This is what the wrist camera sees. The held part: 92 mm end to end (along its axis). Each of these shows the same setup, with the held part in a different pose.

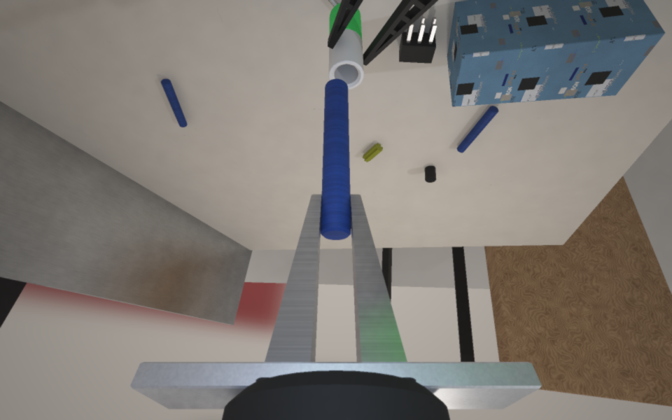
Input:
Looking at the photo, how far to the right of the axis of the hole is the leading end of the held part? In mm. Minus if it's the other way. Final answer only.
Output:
-6
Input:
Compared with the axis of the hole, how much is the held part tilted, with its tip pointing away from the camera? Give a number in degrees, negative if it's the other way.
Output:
3
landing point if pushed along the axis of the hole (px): (336, 72)
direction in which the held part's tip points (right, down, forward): [0.00, -0.89, 0.45]
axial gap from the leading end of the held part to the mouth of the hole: 12 mm

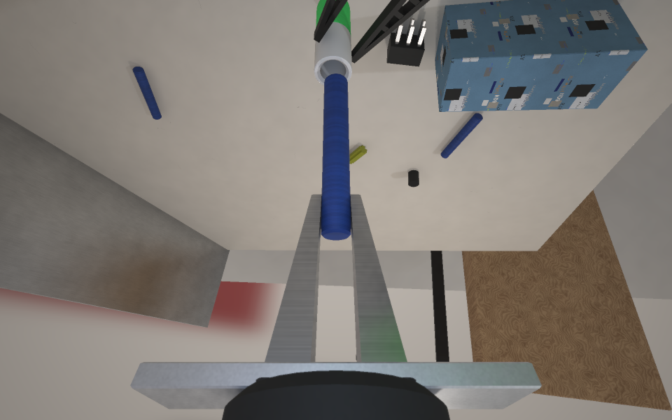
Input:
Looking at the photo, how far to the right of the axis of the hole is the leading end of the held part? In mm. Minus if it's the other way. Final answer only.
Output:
2
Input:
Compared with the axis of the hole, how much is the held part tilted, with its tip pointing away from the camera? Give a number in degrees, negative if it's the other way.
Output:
0
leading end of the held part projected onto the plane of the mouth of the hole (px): (335, 78)
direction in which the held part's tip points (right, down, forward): [0.00, -0.92, 0.40]
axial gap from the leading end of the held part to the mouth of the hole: 3 mm

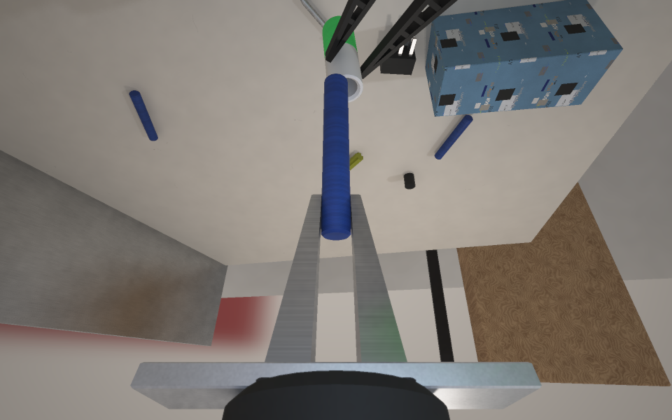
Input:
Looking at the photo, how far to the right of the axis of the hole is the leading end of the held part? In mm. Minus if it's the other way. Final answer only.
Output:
-5
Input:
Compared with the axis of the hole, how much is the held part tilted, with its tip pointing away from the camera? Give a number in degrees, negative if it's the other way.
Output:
-1
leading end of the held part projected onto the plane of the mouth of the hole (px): (335, 79)
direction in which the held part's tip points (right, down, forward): [0.00, -0.92, 0.40]
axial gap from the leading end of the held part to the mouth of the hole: 2 mm

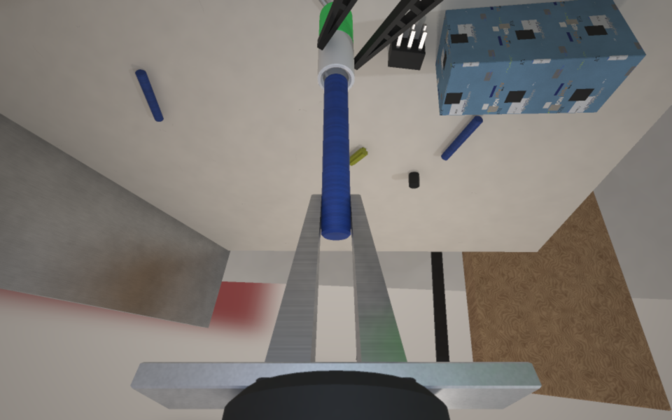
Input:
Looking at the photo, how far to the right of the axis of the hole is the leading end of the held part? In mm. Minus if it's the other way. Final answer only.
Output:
0
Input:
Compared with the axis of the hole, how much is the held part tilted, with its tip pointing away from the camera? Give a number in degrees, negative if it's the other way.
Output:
0
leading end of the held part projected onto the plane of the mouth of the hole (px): (335, 80)
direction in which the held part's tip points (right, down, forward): [0.00, -0.92, 0.40]
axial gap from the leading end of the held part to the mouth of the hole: 1 mm

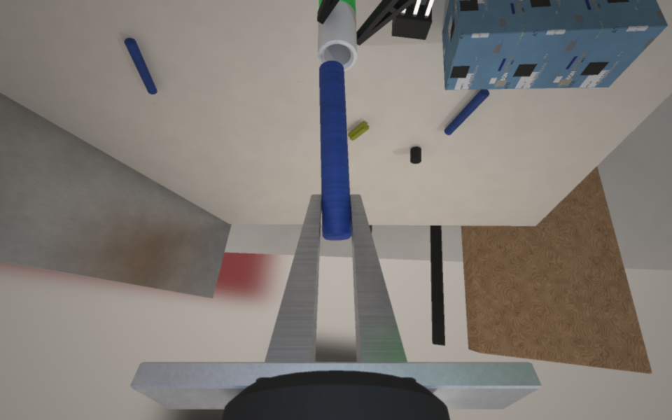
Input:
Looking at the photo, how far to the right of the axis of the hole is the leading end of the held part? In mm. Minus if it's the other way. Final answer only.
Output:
-3
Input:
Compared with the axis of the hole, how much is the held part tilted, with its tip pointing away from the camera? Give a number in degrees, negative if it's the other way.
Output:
-2
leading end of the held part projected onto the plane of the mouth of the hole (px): (331, 59)
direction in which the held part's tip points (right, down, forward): [-0.03, -0.96, 0.27]
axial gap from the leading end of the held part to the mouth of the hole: 6 mm

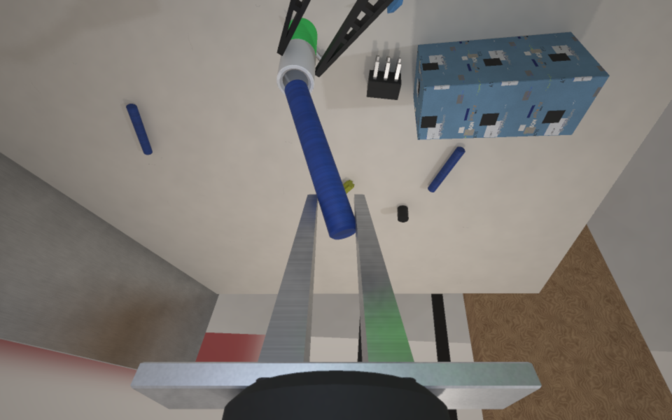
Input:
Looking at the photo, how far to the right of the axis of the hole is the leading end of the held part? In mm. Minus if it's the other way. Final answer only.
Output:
0
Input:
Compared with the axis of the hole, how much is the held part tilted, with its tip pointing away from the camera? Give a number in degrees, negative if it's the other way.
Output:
-4
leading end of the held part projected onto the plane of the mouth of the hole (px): (295, 86)
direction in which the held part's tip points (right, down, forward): [-0.29, -0.87, 0.40]
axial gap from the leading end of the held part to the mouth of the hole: 2 mm

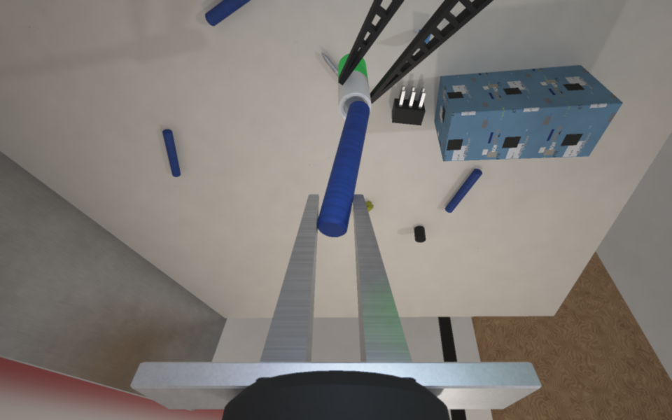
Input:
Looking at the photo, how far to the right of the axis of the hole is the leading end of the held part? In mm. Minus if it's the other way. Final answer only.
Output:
3
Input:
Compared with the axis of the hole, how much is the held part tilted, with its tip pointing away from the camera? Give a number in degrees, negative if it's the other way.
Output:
2
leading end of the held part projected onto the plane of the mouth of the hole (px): (358, 104)
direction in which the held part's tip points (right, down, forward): [0.18, -0.77, 0.61]
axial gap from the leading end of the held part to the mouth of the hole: 6 mm

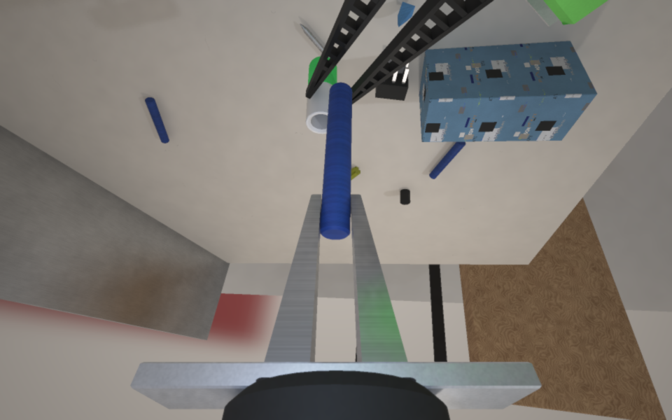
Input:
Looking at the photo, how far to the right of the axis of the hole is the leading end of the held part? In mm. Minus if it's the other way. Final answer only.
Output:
12
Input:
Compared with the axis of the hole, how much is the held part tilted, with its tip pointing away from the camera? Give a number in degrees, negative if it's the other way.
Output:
3
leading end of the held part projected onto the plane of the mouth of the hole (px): (340, 90)
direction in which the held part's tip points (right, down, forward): [0.04, -0.88, 0.48]
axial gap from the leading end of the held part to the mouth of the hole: 0 mm
